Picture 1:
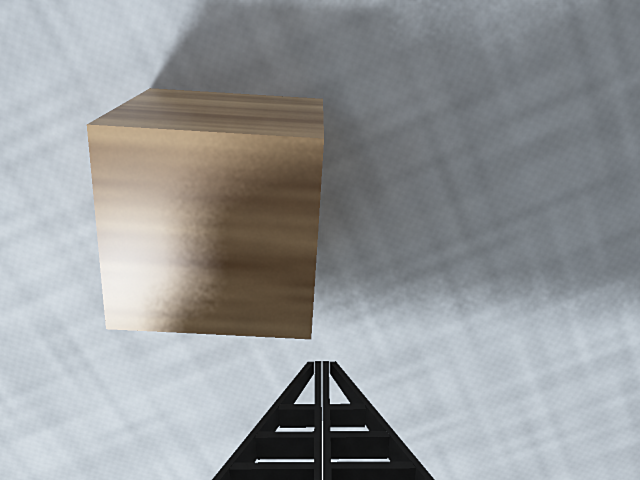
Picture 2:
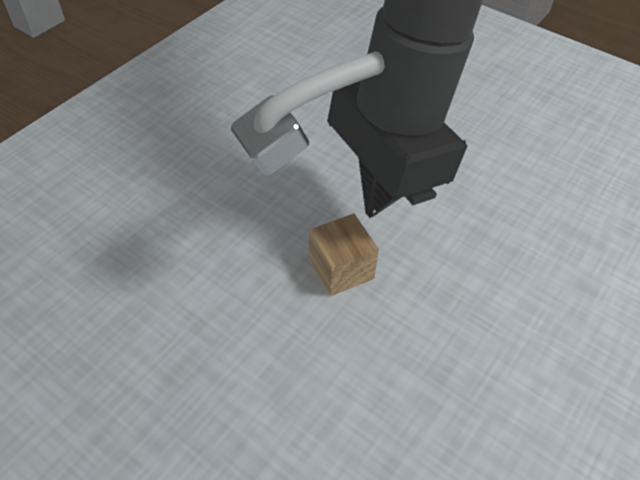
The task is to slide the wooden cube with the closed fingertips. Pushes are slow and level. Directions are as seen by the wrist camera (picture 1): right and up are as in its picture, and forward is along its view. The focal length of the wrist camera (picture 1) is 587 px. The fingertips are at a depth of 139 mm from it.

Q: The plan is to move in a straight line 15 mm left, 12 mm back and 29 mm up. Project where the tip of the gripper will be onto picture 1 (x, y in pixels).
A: (254, 246)

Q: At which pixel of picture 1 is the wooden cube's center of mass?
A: (224, 203)

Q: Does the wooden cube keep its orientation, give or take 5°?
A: No.

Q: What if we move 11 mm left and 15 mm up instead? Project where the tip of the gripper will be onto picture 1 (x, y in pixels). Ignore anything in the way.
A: (274, 305)
